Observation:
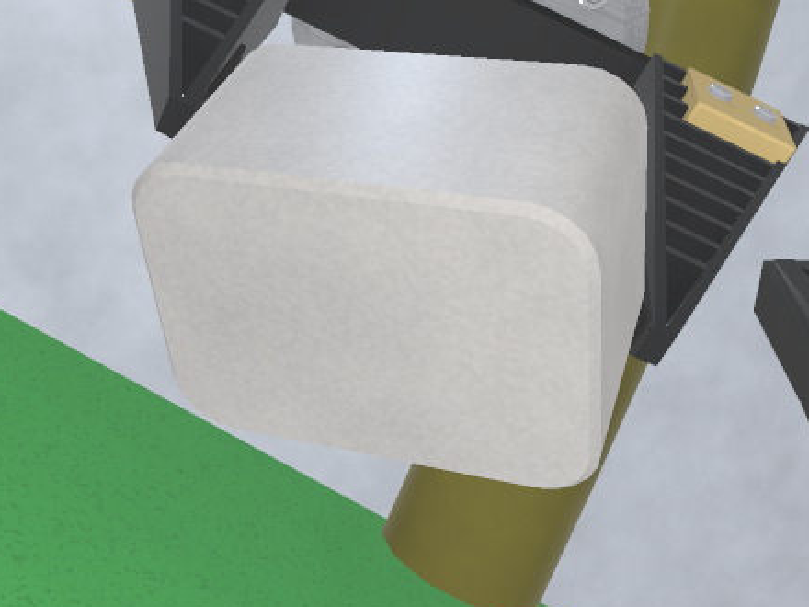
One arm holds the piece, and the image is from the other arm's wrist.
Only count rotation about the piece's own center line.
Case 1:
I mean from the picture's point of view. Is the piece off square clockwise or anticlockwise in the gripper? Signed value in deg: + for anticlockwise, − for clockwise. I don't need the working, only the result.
29

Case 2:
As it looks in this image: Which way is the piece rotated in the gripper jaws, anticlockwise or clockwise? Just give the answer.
anticlockwise
